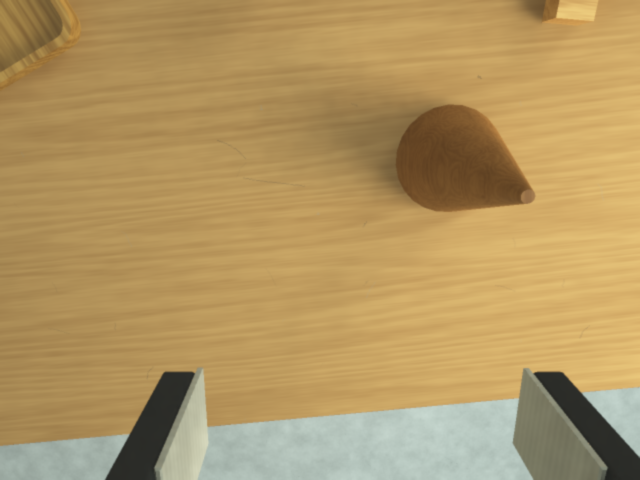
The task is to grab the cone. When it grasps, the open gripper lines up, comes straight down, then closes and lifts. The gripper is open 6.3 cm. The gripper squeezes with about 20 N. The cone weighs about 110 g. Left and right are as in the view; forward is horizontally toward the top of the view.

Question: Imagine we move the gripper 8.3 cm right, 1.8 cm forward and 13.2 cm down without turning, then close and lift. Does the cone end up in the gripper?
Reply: Yes

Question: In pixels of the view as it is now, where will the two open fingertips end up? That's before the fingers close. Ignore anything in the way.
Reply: (448, 193) and (586, 194)
